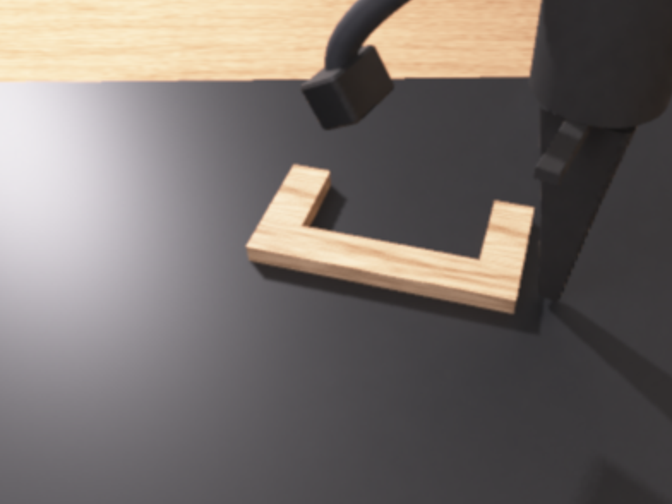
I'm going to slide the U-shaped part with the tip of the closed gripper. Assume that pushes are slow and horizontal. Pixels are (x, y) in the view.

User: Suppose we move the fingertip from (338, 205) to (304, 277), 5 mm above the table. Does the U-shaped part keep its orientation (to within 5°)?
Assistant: No.
